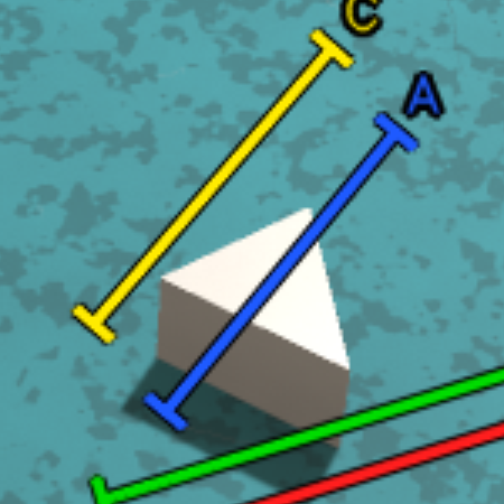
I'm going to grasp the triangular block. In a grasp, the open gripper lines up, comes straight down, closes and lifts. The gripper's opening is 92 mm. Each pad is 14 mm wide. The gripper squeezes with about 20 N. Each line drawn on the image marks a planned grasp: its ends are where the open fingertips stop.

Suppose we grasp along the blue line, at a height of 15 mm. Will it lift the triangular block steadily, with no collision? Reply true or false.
true
